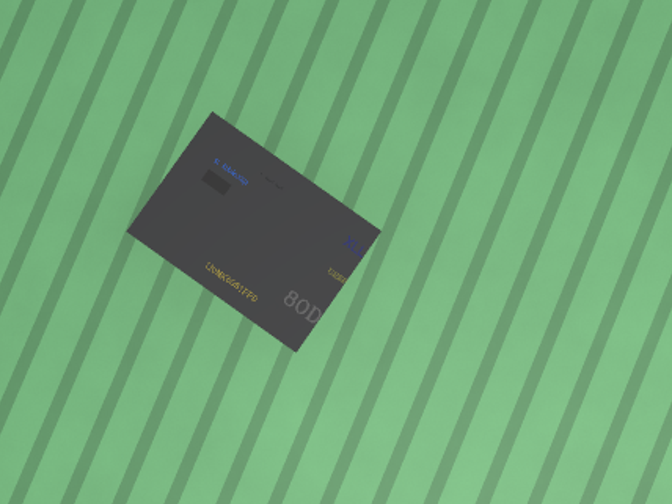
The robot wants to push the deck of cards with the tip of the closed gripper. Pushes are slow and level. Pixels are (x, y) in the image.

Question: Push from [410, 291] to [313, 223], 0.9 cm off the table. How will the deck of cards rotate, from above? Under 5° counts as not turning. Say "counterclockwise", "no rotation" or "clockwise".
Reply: counterclockwise
